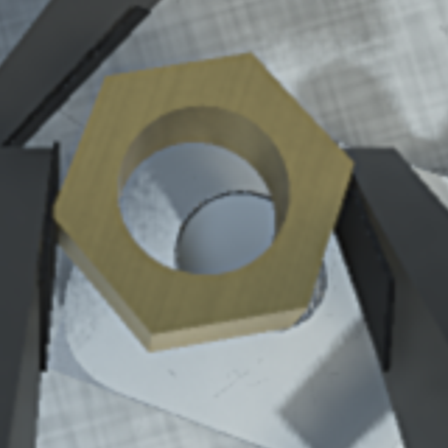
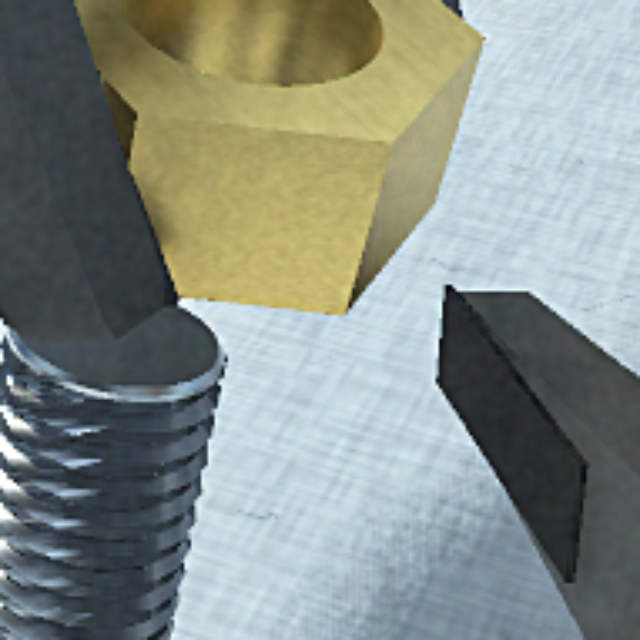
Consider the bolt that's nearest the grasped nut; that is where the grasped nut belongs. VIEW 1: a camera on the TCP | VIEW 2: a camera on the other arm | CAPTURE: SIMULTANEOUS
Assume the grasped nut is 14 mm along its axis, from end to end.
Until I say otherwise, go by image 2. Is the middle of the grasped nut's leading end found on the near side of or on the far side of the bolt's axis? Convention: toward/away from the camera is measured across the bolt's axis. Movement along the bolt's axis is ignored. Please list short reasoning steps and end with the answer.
Leading end at [215, 182], bolt at [116, 333]
Gap along the axis ≈ 12.3 mm
Pushed straight on, it lands at [186, 339]
Its miss has a component of 7.0 px to the far side
Scale that way ≈ 6.7 px/mm
Offset = 7.0 / 6.7 = 1.0 mm
So: far side

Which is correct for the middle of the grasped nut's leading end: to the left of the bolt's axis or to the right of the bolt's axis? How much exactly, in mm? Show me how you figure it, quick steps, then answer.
Leading end at [215, 182], bolt at [116, 333]
Gap along the axis ≈ 12.3 mm
Pushed straight on, it lands at [186, 339]
Its miss has a component of 69.7 px right
Scale that way ≈ 14.36 px/mm
Offset = 69.7 / 14.36 = 4.9 mm
So: right, 4.9 mm

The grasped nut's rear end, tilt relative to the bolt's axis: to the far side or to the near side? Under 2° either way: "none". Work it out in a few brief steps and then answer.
If it were straight, the grasped nut would be seen about 67° from end-on
It's seen about 54° from end-on
Its rear end leans 67 - 54 = 13° to the near side, so its leading end points to the far side
So: near side
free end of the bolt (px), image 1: [240, 258]
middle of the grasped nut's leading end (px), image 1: [195, 219]
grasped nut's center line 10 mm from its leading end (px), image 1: [201, 197]
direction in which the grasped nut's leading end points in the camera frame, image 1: [0.00, 0.34, 0.94]
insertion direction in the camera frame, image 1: [0.18, 0.21, 0.96]
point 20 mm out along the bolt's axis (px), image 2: [161, 69]
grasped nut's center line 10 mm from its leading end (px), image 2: [242, 59]
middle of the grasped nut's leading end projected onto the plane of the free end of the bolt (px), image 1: [209, 227]

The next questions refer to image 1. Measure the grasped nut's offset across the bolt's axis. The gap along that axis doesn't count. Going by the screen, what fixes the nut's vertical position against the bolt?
Bring it lower
